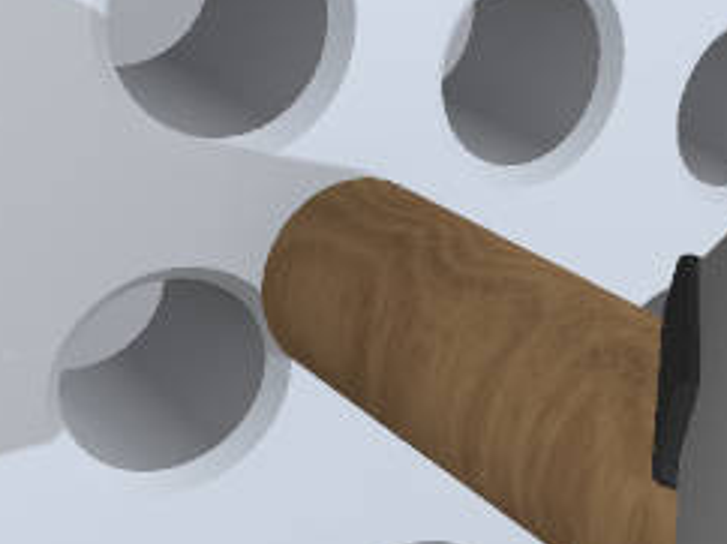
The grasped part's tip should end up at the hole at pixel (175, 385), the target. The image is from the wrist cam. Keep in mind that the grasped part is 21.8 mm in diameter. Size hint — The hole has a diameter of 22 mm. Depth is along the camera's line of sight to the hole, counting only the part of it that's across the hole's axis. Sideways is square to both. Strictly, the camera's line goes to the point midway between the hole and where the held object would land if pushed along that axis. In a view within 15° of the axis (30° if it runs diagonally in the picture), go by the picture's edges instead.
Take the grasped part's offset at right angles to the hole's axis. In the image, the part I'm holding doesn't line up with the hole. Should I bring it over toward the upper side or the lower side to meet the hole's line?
lower

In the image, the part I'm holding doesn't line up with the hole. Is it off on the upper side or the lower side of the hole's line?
upper

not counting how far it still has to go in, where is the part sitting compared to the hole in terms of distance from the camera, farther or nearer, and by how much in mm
farther, 5.3 mm

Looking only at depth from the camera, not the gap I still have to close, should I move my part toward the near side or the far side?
Toward the near side.

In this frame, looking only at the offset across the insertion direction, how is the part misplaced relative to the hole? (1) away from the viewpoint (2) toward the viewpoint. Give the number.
1

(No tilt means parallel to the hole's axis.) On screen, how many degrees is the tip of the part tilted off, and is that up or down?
3°, down

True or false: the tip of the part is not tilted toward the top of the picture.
True
